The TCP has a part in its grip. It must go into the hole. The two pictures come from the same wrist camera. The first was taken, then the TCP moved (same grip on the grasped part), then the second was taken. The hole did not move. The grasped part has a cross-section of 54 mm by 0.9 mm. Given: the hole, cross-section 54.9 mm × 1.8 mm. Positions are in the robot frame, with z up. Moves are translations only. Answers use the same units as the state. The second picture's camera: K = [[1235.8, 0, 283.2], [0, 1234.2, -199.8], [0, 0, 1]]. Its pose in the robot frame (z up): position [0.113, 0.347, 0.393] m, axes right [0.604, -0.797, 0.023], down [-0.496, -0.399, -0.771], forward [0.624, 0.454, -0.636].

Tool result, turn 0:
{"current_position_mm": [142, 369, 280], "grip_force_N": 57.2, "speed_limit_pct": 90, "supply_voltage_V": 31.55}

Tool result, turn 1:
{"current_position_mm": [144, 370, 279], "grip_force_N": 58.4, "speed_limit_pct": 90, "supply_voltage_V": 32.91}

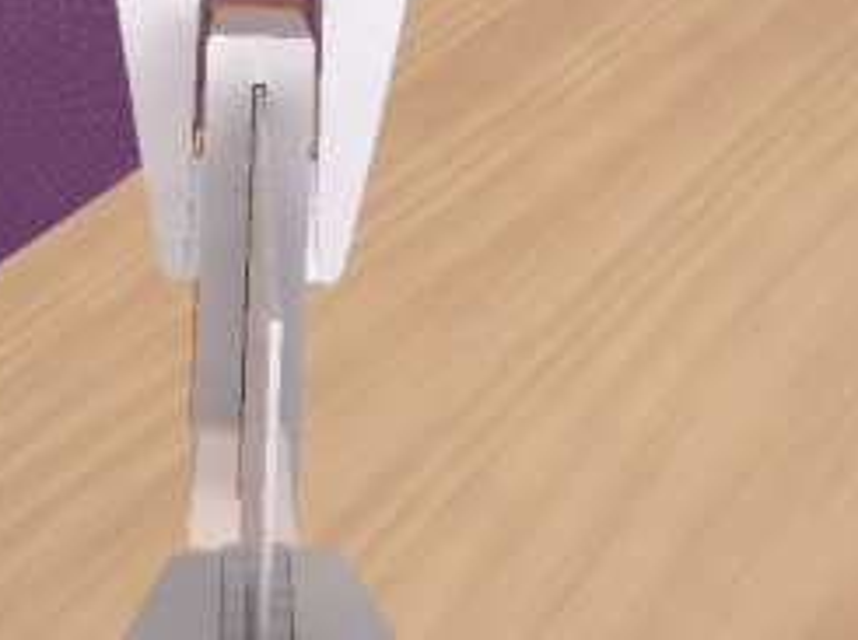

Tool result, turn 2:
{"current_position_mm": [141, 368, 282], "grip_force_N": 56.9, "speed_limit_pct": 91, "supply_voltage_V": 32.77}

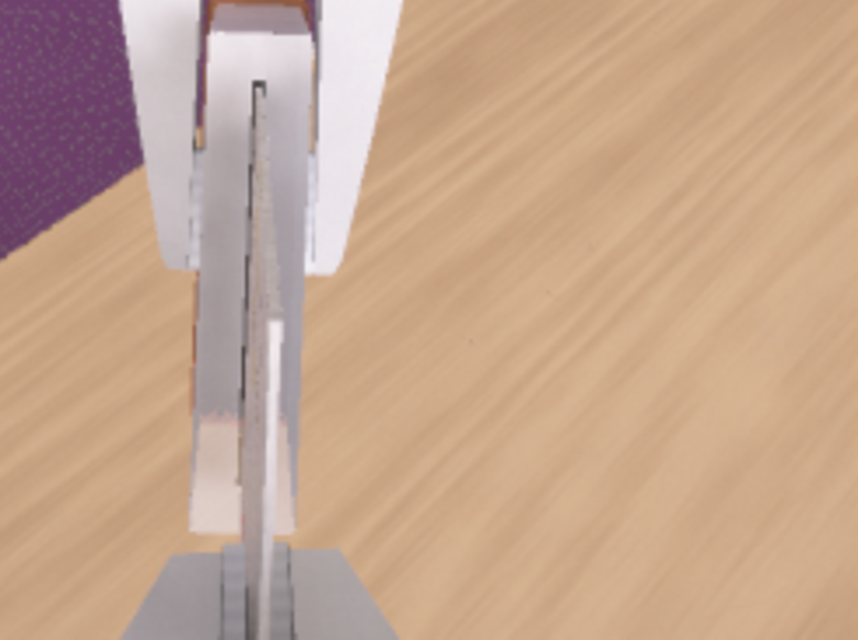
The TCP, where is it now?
[141, 368, 282]
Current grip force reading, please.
56.9 N
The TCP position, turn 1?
[144, 370, 279]
